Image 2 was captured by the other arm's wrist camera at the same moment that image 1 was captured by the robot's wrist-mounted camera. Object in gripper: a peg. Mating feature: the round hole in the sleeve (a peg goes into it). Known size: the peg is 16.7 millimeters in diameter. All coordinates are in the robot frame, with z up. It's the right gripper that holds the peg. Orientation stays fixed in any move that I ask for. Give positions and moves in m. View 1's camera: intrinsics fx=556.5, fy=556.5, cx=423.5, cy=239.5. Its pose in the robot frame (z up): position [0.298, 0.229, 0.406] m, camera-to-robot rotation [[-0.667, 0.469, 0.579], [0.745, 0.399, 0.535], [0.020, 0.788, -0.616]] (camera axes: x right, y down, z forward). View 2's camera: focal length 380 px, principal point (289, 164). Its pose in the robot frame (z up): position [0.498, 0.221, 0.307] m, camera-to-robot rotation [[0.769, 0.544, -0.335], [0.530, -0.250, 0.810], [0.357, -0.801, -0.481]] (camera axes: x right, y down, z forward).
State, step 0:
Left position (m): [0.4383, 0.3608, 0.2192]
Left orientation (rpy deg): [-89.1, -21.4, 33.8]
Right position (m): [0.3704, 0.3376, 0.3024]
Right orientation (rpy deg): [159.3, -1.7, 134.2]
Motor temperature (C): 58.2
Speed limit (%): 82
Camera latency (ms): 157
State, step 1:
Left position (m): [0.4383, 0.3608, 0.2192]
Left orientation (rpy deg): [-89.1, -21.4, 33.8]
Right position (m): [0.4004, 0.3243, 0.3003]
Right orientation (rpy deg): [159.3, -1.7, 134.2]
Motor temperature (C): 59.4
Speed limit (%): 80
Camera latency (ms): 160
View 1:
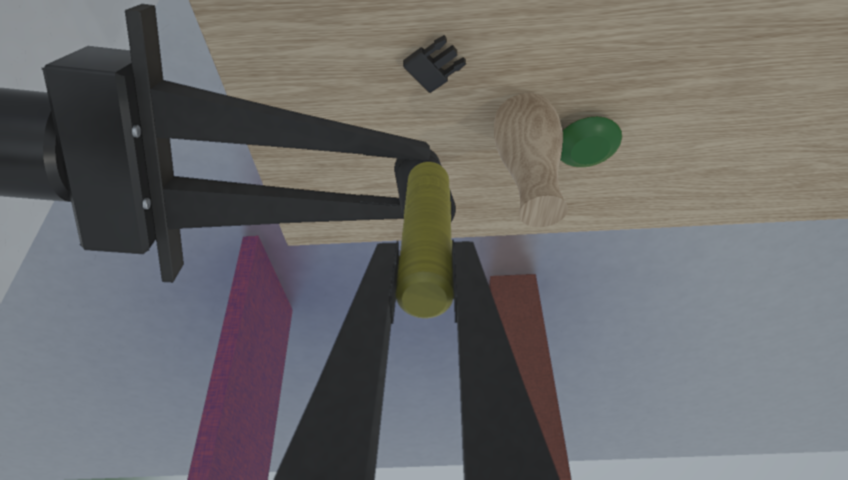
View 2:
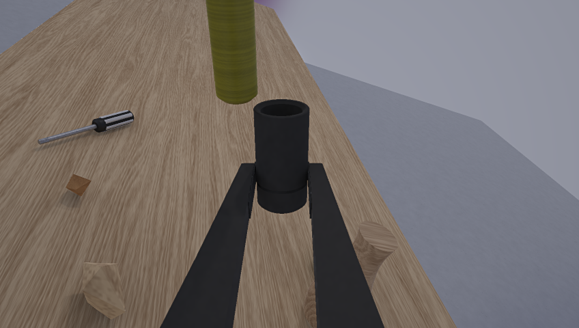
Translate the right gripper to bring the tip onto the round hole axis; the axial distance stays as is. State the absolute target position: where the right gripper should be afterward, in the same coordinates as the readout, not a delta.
[0.4125, 0.3363, 0.3064]
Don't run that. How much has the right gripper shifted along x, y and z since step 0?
[0.0300, -0.0133, -0.0021]
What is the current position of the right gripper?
[0.4004, 0.3243, 0.3003]
